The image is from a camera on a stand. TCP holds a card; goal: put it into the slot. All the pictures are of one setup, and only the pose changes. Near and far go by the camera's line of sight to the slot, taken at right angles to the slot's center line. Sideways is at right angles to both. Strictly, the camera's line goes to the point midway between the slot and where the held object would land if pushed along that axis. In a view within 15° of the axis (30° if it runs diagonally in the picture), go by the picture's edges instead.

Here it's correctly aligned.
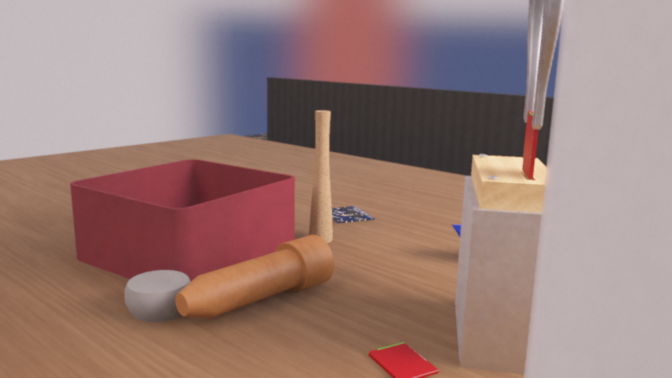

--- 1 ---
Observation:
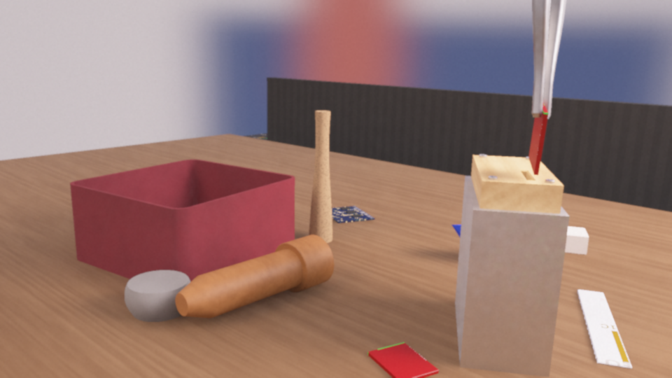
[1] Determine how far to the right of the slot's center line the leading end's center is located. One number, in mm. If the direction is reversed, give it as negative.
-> 3

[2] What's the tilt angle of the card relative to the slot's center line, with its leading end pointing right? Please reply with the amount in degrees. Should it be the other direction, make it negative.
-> -2

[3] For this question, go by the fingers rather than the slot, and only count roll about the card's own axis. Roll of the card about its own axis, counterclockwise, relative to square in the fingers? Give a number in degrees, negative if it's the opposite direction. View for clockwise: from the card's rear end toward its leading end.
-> 21

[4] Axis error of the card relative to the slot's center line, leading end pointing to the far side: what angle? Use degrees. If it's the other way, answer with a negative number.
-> 10
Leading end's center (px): [533, 166]
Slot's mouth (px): [527, 174]
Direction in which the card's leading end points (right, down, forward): [-0.01, 0.91, 0.41]
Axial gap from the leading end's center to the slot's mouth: 5 mm

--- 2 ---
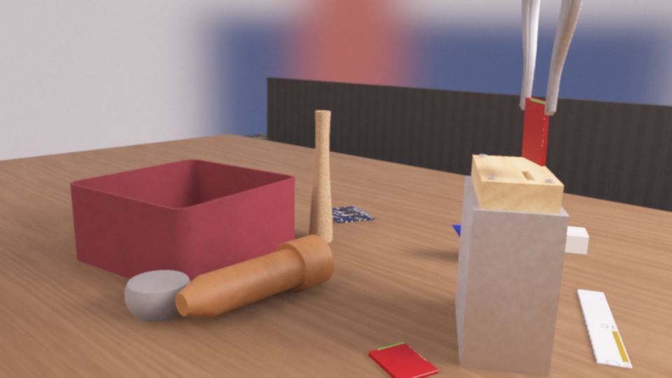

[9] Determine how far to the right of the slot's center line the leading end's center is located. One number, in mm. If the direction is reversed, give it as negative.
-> 2

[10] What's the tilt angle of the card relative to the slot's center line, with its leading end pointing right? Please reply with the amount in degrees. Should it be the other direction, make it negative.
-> 2

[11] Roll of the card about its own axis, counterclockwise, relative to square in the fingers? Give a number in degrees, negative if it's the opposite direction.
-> -1

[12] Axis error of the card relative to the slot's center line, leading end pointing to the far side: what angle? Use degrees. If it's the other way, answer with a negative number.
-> 2
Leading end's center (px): [533, 161]
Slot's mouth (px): [527, 174]
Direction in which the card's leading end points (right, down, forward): [0.02, 0.97, 0.26]
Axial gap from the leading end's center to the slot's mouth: 7 mm

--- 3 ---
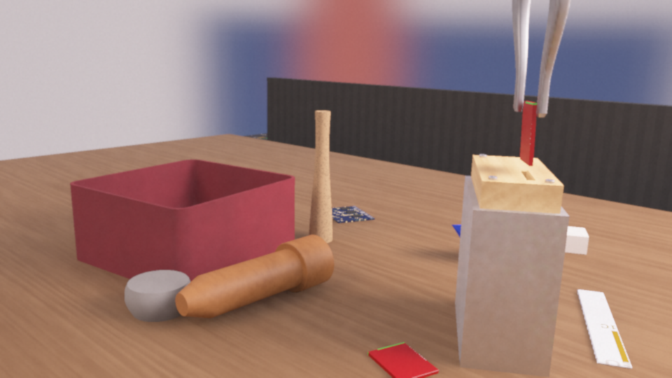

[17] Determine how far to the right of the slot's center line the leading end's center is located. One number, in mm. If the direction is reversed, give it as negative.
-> -1

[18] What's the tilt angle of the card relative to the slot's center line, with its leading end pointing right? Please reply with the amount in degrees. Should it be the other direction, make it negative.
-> 2

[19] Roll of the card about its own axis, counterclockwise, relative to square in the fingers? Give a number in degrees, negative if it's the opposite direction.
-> -13

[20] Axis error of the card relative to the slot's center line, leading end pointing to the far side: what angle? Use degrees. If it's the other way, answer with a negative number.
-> -2
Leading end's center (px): [526, 162]
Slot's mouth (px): [527, 174]
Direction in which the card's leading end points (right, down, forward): [0.00, 0.98, 0.20]
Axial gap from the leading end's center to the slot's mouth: 5 mm

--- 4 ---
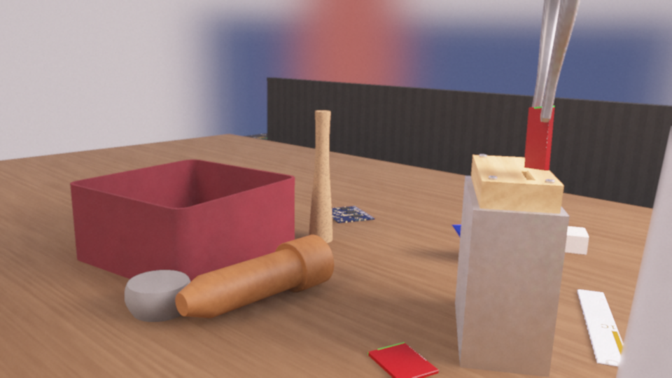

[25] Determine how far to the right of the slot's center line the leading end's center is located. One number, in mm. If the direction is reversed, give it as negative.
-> 4

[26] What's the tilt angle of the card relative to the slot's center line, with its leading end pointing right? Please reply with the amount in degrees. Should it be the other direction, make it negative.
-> 1

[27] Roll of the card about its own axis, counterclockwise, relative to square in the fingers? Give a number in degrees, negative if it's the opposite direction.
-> 15

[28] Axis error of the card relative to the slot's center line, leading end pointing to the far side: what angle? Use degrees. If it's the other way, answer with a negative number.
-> -9
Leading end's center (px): [535, 169]
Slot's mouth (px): [527, 174]
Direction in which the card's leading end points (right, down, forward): [-0.05, 0.99, 0.09]
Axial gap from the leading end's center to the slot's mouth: 4 mm

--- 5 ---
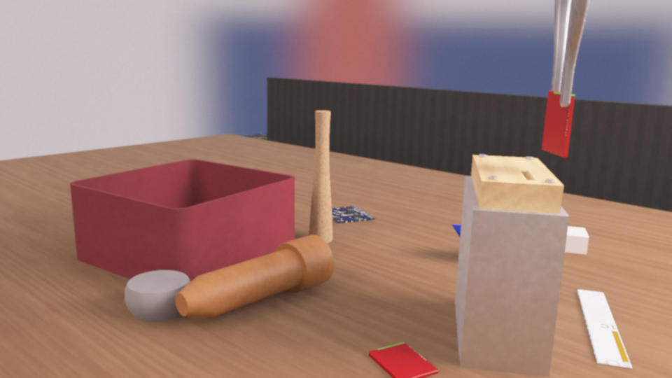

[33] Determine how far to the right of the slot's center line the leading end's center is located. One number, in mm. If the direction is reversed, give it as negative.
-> 12

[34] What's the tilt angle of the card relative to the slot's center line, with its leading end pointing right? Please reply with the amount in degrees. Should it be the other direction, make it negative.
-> 0

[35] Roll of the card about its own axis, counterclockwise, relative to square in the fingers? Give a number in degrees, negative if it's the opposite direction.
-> 16

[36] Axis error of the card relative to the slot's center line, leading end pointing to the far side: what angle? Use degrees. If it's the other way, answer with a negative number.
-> 0
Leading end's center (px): [554, 153]
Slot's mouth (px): [527, 174]
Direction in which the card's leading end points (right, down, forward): [-0.02, 0.97, 0.24]
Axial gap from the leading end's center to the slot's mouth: 10 mm

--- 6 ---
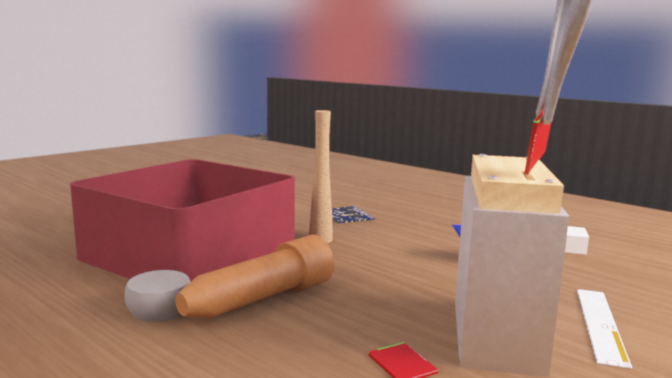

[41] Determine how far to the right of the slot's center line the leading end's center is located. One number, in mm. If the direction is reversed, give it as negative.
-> 3

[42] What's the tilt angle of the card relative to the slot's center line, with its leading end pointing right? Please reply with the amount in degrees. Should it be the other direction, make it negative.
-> -4

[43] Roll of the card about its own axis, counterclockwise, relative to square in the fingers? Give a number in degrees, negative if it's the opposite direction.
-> -27

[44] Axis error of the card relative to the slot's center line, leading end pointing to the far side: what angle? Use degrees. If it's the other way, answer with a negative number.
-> 26
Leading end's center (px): [534, 162]
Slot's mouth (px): [527, 174]
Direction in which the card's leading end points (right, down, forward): [0.06, 0.77, 0.63]
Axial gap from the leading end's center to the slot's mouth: 7 mm

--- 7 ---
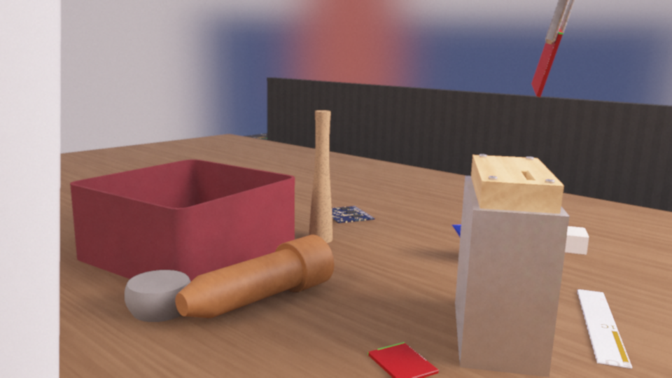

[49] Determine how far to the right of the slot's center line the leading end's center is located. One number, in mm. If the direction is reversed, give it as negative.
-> 0

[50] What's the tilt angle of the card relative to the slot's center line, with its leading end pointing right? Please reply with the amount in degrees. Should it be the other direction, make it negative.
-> -13

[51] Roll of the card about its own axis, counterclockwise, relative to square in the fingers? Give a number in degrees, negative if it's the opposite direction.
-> 17

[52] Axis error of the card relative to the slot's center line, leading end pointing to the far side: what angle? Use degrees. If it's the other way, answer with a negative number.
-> 10
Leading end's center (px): [535, 90]
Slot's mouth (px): [527, 174]
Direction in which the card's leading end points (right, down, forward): [-0.17, 0.87, 0.45]
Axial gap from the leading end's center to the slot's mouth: 43 mm
